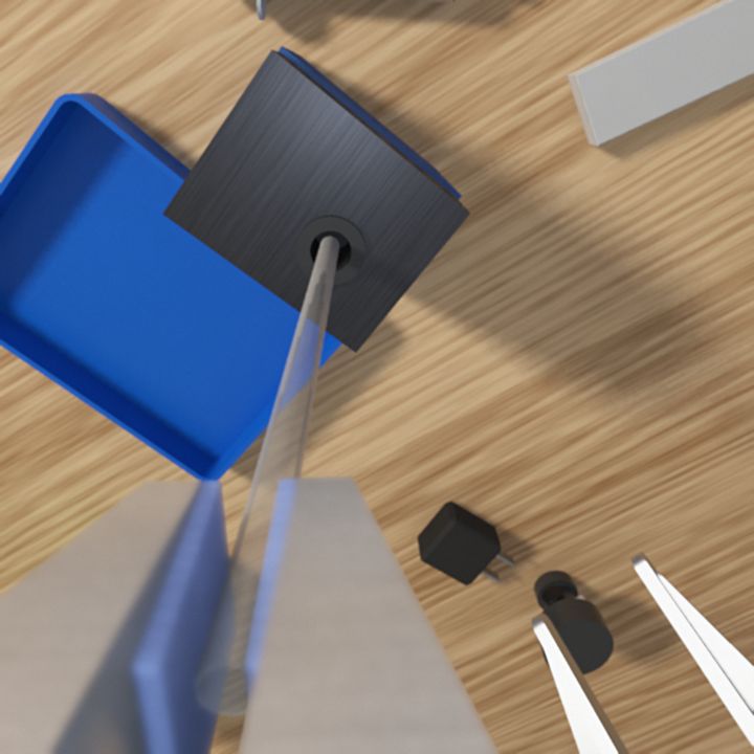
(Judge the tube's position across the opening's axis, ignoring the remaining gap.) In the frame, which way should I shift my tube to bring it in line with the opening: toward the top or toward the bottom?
bottom
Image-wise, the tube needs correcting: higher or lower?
Lower
